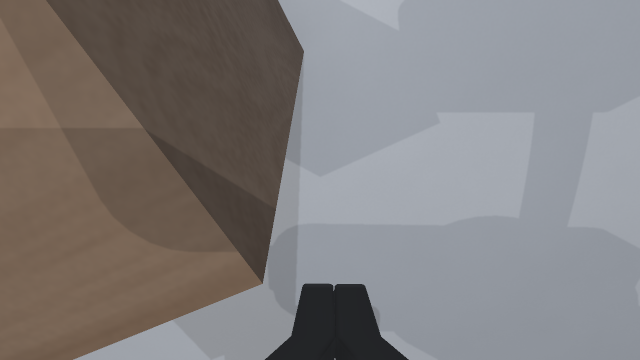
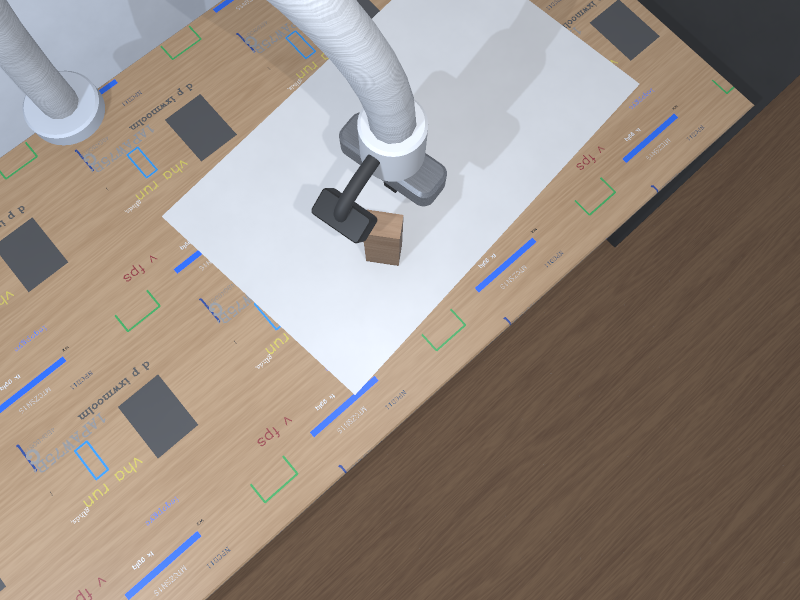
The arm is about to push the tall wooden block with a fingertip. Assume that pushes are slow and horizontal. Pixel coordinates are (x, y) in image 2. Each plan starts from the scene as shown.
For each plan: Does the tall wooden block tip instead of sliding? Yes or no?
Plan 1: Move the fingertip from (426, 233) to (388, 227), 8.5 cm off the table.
Yes
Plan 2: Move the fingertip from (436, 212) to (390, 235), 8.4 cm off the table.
Yes
